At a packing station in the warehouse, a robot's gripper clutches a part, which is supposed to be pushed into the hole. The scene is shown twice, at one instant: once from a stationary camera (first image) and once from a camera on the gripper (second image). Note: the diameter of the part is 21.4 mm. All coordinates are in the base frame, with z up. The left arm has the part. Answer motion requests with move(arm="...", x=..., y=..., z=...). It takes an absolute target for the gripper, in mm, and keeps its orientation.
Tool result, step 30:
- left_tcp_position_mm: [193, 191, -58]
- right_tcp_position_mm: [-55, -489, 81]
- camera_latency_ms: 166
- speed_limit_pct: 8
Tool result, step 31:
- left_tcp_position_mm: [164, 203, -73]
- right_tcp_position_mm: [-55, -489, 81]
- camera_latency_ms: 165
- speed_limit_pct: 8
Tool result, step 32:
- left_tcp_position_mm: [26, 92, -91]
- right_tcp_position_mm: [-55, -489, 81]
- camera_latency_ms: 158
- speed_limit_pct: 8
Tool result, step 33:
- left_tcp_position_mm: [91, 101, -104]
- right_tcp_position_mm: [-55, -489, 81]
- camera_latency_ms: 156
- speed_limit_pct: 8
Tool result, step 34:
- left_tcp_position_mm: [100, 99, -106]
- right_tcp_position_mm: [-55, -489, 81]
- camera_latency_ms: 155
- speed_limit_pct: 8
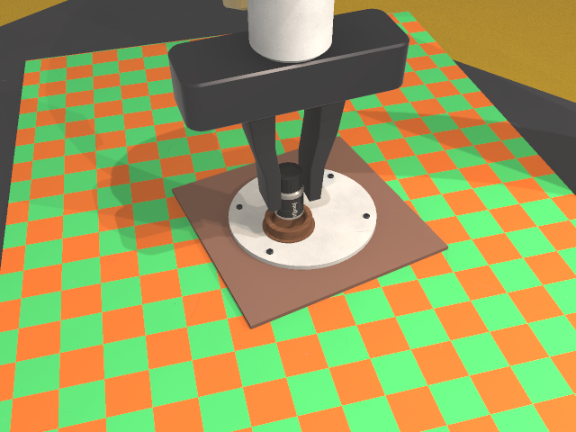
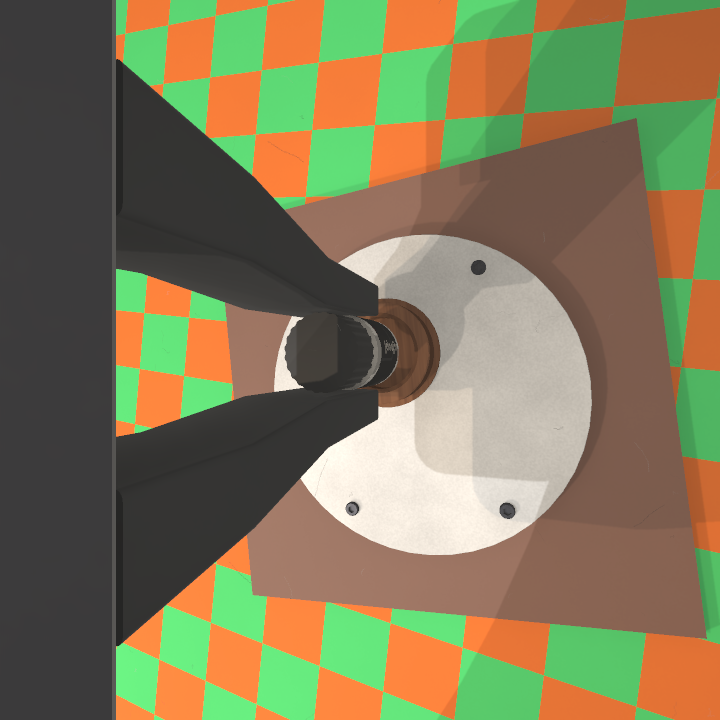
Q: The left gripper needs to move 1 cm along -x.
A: move(arm="left", x=90, y=99, z=-106)
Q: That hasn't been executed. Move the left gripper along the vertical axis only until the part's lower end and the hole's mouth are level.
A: move(arm="left", x=100, y=99, z=-111)
